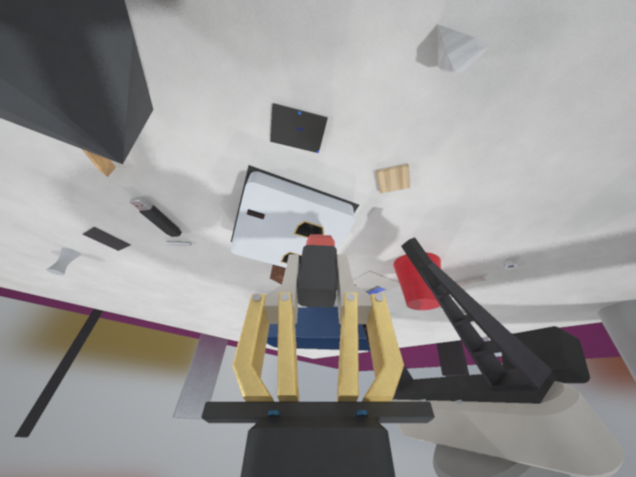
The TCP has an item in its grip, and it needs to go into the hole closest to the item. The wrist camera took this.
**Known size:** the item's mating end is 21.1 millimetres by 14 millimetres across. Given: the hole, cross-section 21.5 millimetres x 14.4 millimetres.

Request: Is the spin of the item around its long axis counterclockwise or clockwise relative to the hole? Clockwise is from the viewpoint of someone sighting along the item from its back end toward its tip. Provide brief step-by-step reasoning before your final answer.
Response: Across its tip, its midline runs from (306, 241) to (335, 242)
Matched to the hole, that would run from (307, 237) to (333, 247)
So it's rolled about 22° counterclockwise
=> counterclockwise

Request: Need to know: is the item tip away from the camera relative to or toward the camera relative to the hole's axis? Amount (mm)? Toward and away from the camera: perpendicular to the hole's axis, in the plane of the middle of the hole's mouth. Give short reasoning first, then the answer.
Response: Tip at (320, 242), hole at (310, 231)
Gap along the axis ≈ 17.6 mm
Pushed straight in, it lands at (320, 226)
Its miss has a component of 4.4 px toward the camera
Scale that way ≈ 0.95 px/mm
Offset = 4.4 / 0.95 = 4.6 mm
=> toward, 4.6 mm

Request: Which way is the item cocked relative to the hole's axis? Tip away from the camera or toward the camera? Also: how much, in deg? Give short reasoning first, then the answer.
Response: If it were straight, the item would be seen about 44° from end-on
It's seen about 37° from end-on
Its back end leans 44 - 37 = 7° toward the camera, so its tip points away from the camera
=> away, 7°

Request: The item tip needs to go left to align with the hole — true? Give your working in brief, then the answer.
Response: Tip at (320, 242), hole at (310, 231)
Gap along the axis ≈ 17.6 mm
Pushed straight in, it lands at (320, 226)
Its miss has a component of 10.2 px right
Scale that way ≈ 1.25 px/mm
Offset = 10.2 / 1.25 = 8.2 mm
=> yes
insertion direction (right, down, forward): [0.00, -0.68, 0.73]
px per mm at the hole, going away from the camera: 0.9
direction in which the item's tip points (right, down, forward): [0.06, -0.59, 0.81]
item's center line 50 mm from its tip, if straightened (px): (321, 300)
